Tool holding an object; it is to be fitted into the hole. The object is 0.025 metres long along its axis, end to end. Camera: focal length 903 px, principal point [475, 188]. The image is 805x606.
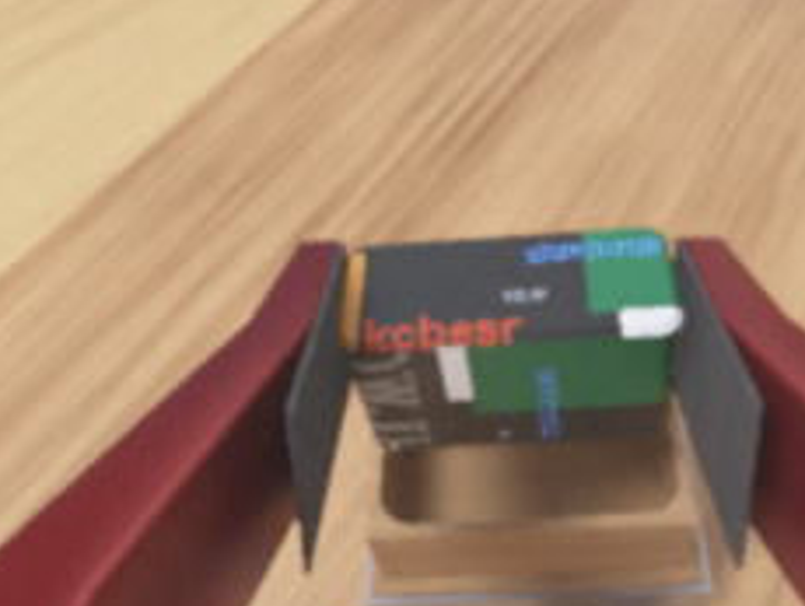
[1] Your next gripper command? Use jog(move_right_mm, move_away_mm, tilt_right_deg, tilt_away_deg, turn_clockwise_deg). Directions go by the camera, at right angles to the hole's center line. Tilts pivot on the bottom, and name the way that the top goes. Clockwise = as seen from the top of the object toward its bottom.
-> jog(0.0, -1.1, 0, 0, 0)
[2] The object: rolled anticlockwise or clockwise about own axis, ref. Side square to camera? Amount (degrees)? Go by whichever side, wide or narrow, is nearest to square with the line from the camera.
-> clockwise, 4 deg
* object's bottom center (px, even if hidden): [518, 393]
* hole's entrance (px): [525, 454]
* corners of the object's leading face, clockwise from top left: [385, 358], [650, 342], [665, 433], [379, 448]
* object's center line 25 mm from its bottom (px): [506, 284]
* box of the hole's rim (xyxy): [377, 388, 684, 526]
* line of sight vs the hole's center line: 27 deg
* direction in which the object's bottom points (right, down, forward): [0.09, 0.68, 0.73]
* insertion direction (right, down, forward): [0.09, 0.68, 0.73]
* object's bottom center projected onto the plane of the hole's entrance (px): [525, 447]
